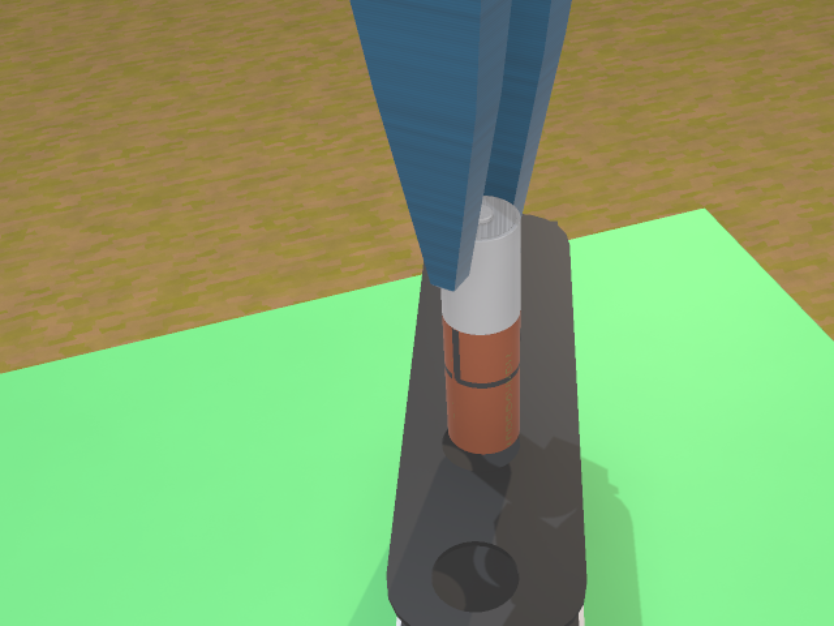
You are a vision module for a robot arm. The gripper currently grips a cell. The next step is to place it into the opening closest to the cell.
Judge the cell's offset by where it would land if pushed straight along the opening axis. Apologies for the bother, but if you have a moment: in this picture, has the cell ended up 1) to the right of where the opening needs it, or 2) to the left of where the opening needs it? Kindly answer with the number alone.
1
